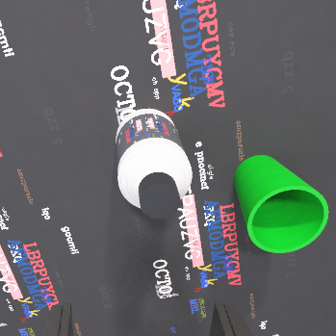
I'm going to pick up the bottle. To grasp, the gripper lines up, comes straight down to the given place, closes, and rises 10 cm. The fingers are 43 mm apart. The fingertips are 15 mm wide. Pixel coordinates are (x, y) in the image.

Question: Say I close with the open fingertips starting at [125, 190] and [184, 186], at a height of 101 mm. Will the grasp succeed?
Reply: Yes
